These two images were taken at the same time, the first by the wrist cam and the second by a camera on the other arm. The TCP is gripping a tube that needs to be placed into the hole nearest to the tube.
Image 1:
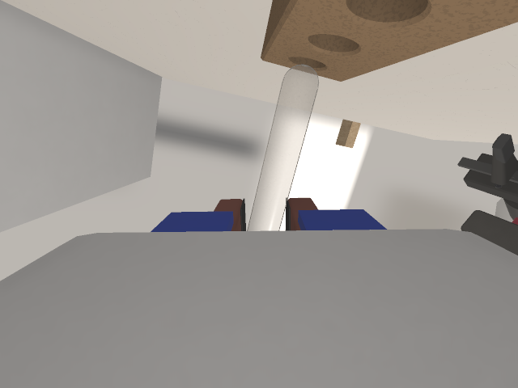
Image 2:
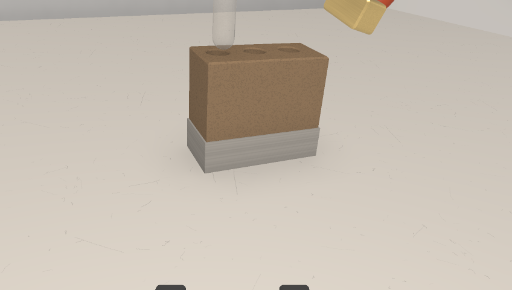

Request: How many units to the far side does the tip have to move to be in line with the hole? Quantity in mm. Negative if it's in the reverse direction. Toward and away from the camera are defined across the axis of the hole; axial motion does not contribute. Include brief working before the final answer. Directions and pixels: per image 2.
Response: Image 2: tip at [223, 48], hole at [217, 52]
Image 1: tip at [305, 65], hole at [306, 64]
Let g be the gap along the axis, d the offset away from image 2's camera, and s the offset to the right in image 2
s ≈ 3.4 mm
In image 2 it looks 2.2 mm out along the axis: 0.97 g + 0.26 d = 2.2
In image 1 it looks -0.3 mm across the axis (right is positive): -0.83 d + 0.56 s = -0.3
Solving: g = 1.6 mm, d = 2.7 mm
Final answer: -2.7

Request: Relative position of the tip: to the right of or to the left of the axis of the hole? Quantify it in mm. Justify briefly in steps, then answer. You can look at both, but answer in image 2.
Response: Tip at [223, 48], hole at [217, 52]
Gap along the axis ≈ 1.6 mm
Pushed straight in, it lands at [222, 51]
Its miss has a component of 5.4 px right
Scale that way ≈ 1.56 px/mm
Offset = 5.4 / 1.56 = 3.5 mm
Final answer: Right, 3.5 mm
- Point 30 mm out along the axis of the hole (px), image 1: [286, 140]
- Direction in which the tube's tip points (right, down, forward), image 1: [0.22, -0.94, -0.26]
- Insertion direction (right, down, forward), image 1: [0.22, -0.94, -0.26]
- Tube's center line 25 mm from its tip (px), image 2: [224, 8]
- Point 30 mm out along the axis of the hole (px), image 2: [219, 3]
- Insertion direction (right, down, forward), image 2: [-0.08, 0.89, 0.46]
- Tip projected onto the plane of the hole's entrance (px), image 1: [306, 61]

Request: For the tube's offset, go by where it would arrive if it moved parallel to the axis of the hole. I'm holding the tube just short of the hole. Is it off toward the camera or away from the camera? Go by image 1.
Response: It's off toward the camera.

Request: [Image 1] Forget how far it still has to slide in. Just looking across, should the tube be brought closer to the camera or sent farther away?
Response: farther away
